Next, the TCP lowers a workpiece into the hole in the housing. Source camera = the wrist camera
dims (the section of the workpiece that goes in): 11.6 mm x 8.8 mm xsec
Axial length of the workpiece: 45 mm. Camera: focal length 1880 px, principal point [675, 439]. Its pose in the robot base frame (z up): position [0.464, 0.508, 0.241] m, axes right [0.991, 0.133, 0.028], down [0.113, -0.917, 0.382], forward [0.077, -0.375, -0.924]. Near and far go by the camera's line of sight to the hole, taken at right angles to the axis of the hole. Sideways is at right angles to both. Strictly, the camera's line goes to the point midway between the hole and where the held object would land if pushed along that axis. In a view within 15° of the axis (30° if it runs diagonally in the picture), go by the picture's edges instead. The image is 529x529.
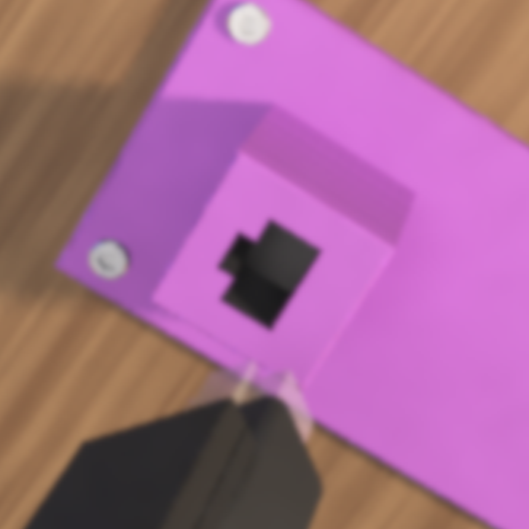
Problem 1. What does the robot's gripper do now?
Turn the workpiece 38° counterclockwise, as seen from its tail end. Shift the workpiece 0.005 m left and 0.007 m closer to the camera. Then slide it straight in.

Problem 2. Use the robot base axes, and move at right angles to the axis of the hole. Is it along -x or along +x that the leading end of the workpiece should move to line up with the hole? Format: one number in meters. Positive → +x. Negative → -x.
-0.002

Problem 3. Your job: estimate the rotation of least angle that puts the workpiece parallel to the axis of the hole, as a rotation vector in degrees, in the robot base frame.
[-1, 1, 0]
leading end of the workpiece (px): [252, 410]
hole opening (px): [270, 275]
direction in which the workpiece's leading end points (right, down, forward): [-0.01, -0.40, 0.92]
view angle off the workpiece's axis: 26°
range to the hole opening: 22.5 cm
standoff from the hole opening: 0.020 m
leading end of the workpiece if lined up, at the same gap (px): [237, 333]
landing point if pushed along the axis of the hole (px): [283, 347]
